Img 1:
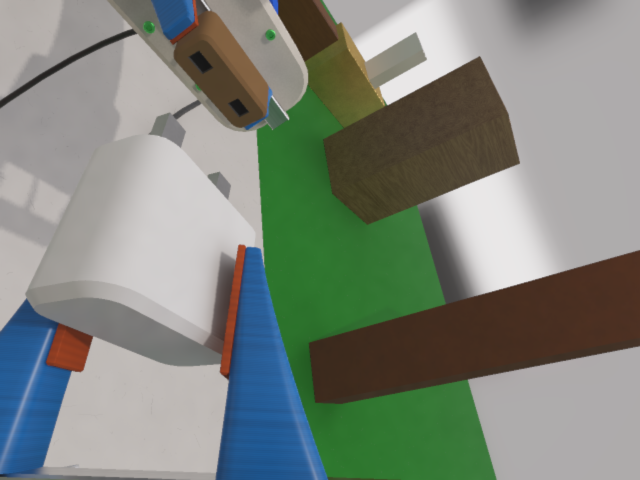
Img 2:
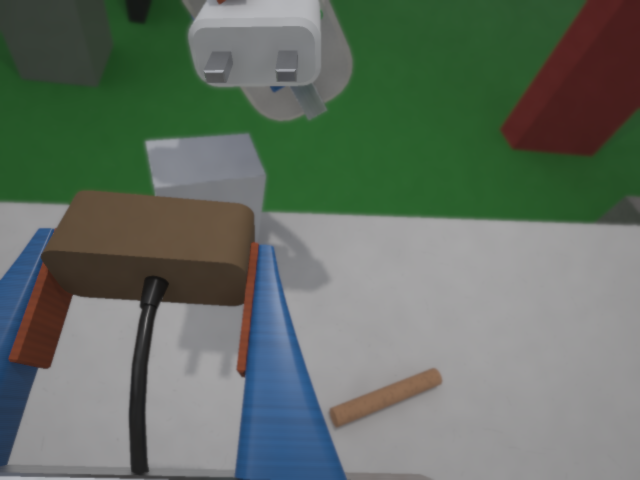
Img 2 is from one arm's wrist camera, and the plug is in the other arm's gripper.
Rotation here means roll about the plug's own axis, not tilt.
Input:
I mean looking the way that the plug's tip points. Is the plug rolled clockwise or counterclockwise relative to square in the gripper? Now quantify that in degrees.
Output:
Counterclockwise, 26.0°
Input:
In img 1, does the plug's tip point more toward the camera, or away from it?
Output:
Away
